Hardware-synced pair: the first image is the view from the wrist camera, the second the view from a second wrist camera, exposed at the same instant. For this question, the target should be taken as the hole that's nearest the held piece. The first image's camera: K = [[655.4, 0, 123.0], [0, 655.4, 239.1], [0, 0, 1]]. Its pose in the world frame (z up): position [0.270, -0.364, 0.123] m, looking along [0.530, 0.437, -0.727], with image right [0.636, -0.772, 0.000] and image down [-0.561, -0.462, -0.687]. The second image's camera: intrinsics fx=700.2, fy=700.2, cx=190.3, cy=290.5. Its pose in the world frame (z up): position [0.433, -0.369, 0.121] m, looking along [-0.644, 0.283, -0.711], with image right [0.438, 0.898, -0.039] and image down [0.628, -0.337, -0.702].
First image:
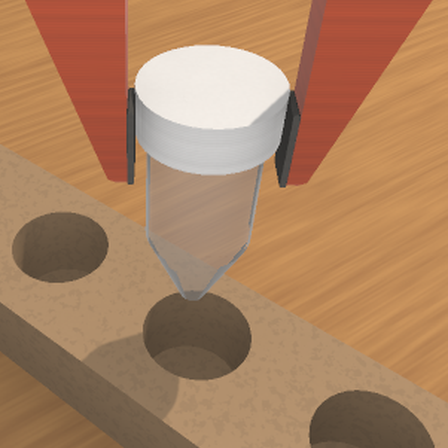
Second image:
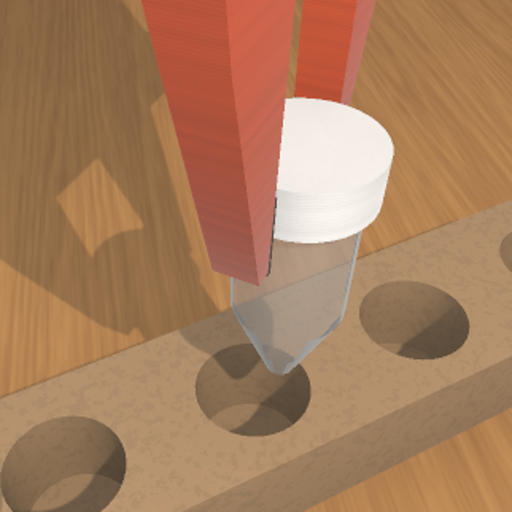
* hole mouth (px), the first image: [196, 332]
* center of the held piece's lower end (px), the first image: [192, 291]
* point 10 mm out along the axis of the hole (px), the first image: [200, 307]
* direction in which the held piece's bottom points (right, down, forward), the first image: [0.01, 0.70, 0.71]
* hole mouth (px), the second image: [252, 387]
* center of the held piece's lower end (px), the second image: [279, 364]
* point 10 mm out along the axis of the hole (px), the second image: [253, 358]
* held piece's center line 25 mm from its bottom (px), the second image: [289, 280]
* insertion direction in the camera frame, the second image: [0.04, 0.70, 0.71]
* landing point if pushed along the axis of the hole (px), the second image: [277, 389]
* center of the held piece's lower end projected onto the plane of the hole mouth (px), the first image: [189, 314]
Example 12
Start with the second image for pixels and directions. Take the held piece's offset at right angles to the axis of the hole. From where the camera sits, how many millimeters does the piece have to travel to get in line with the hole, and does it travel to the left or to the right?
6 mm, to the left
